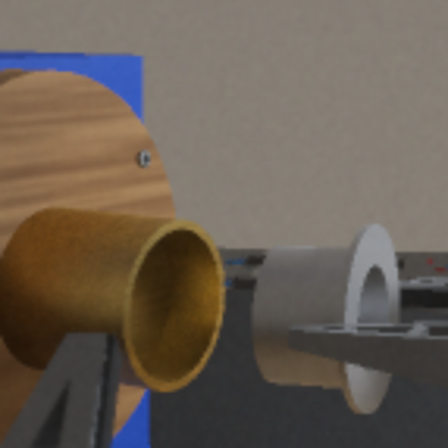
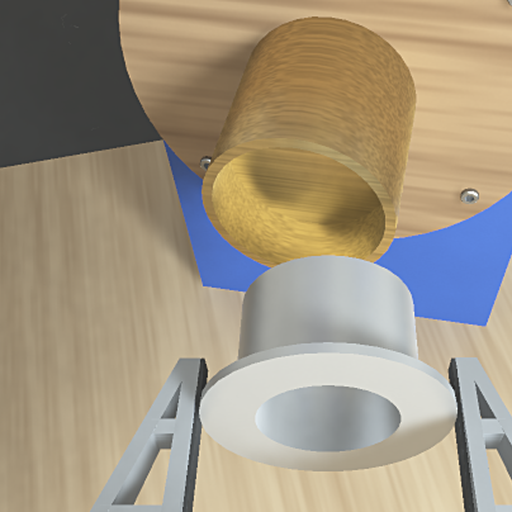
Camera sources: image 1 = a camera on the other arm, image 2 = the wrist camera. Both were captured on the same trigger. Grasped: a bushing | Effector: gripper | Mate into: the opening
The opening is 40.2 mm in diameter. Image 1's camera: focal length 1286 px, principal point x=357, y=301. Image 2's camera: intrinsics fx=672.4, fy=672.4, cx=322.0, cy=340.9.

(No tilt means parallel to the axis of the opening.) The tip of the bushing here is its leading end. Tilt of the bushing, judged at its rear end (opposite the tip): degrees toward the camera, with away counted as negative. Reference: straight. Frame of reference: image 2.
4°
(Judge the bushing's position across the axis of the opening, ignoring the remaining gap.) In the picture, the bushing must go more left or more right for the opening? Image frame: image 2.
More left
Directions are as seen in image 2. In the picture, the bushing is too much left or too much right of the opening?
Too much right
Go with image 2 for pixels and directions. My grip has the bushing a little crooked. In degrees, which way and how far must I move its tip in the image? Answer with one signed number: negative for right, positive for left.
-10°
